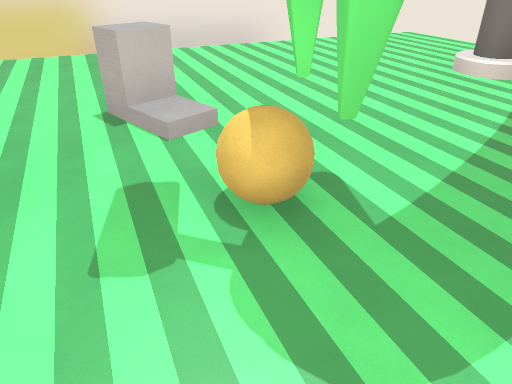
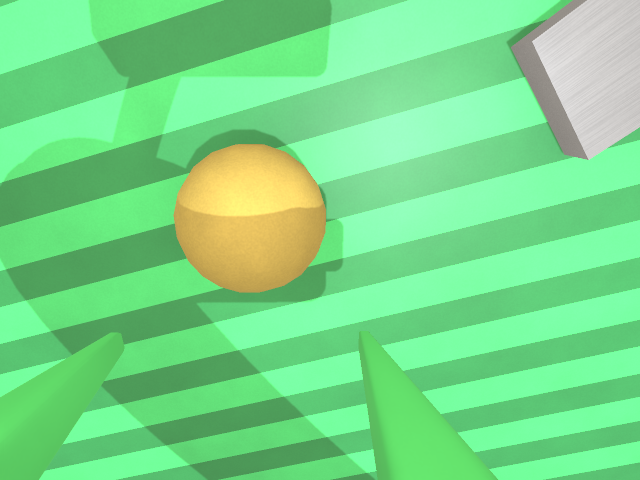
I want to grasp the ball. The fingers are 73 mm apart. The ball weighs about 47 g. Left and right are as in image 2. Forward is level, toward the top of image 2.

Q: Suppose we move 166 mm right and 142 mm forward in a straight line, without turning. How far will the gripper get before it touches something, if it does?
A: About 150 mm
